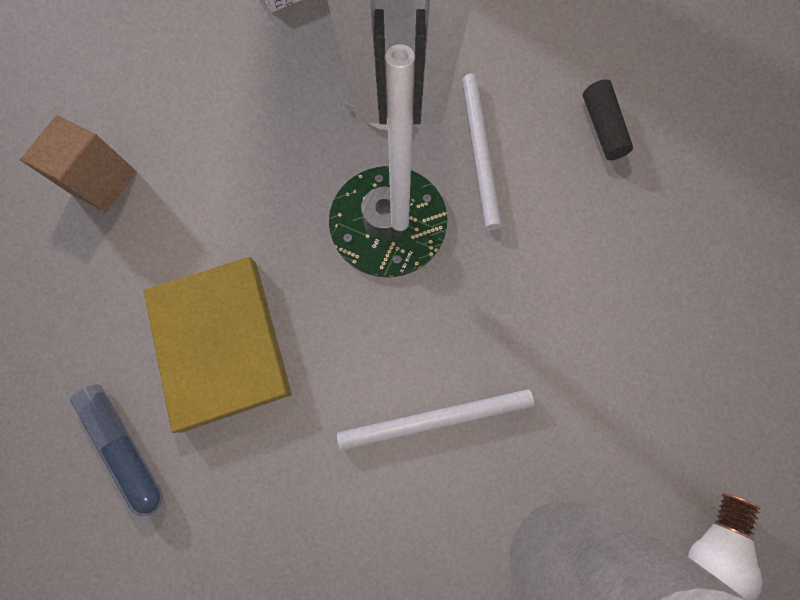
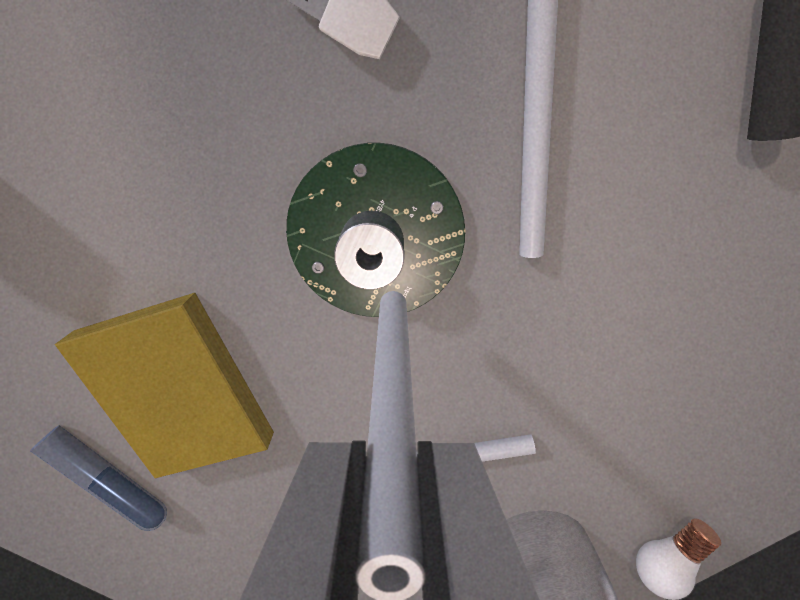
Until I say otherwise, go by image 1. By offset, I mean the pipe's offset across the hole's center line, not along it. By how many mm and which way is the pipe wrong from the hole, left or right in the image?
7.0 mm right

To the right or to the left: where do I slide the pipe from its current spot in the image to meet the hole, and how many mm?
To the left, 7.0 mm

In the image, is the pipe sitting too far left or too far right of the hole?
Right

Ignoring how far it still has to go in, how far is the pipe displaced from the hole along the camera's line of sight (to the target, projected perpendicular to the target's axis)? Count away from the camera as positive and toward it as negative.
-12.6 mm

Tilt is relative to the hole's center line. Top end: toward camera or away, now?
away

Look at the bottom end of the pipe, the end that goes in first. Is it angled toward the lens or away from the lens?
toward
